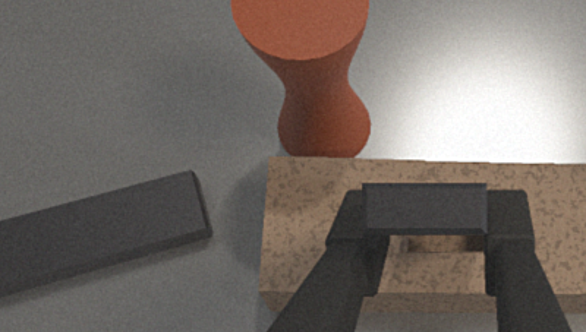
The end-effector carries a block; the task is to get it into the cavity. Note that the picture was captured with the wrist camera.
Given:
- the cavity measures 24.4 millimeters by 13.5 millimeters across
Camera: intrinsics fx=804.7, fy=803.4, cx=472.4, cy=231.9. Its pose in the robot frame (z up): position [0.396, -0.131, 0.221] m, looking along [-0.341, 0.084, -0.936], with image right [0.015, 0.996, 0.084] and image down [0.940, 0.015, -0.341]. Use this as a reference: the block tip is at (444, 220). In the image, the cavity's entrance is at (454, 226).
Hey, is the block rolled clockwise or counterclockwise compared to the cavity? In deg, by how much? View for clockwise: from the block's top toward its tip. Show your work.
Across its tip, its midline runs from (444, 232) to (444, 209)
Matched to the cavity, that would run from (444, 232) to (444, 209)
So it's rolled about 0°
Answer: 0 deg
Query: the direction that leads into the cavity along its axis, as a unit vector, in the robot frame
[0.00, 0.00, -1.00]
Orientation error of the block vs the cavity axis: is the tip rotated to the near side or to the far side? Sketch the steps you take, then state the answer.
If it were straight, the block would be seen about 21° from end-on
It's seen about 2° from end-on
Its top leans 21 - 2 = 19° to the near side, so its tip points to the far side
Answer: far side
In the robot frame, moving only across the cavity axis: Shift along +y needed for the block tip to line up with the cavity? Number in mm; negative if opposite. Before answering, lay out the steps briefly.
Move right ≈ 2.6 mm, along [0.16, 0.99, 0.00]
Move to the far side ≈ 1.6 mm, along [-0.99, 0.16, 0.00]
y: 2.6 × 0.99 + 1.6 × 0.16 = 2.8 mm
Answer: +2.8
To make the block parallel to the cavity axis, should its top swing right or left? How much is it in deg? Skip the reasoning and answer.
right, 2 deg
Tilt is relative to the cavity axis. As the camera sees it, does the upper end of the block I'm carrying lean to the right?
No
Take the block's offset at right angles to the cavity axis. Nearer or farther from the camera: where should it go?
farther
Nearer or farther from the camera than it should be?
nearer
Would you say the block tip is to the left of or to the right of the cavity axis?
left
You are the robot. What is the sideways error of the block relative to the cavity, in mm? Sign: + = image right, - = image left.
-2.6 mm
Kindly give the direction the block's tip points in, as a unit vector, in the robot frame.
[-0.34, 0.08, -0.94]
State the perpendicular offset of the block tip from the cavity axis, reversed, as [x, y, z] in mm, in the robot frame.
[-1.2, 2.8, 0.0]
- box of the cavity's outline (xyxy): [407, 202, 500, 251]
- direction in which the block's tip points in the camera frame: [0.00, 0.01, 1.00]
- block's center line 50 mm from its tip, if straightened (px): (458, 131)
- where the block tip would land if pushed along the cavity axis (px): (443, 231)
